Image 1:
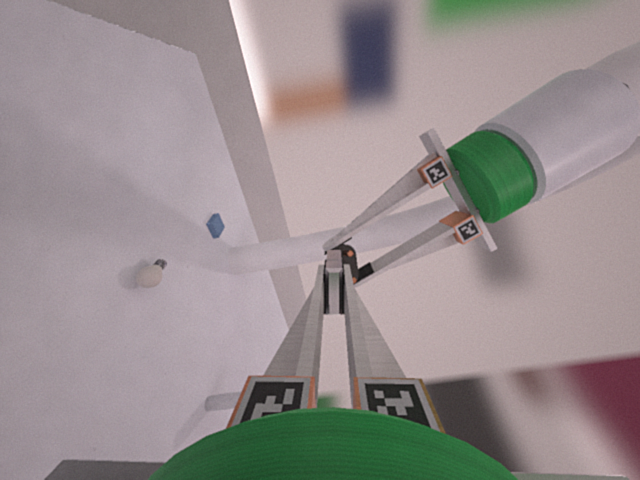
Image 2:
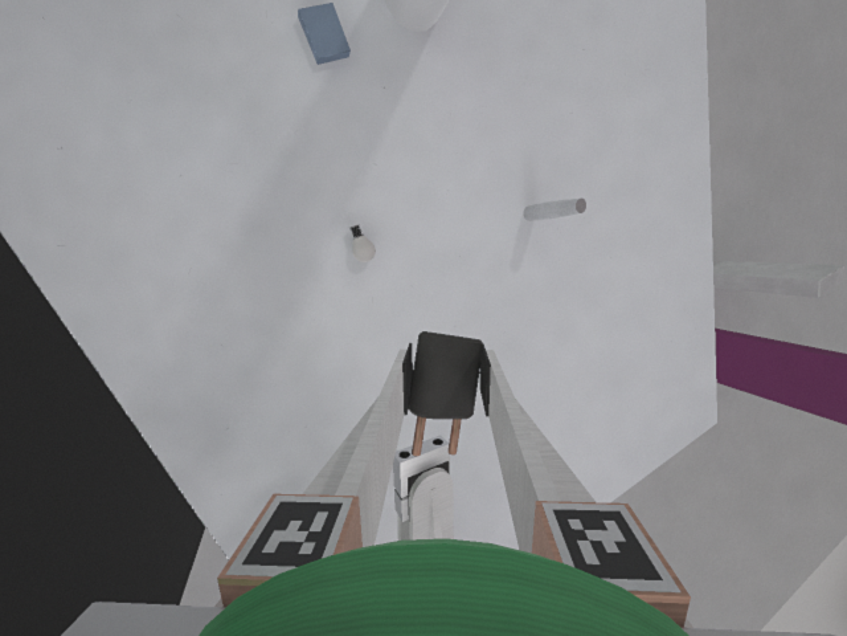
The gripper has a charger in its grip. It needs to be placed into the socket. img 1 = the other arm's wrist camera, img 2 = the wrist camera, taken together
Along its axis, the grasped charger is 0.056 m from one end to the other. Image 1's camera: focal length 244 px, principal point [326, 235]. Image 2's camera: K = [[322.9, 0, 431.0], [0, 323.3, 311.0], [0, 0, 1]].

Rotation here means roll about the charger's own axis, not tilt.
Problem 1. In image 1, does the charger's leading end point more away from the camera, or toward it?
Toward

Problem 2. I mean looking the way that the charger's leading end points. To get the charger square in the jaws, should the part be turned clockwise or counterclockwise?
Clockwise

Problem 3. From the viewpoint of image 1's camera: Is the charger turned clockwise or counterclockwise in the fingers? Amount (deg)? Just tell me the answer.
Clockwise, 29°
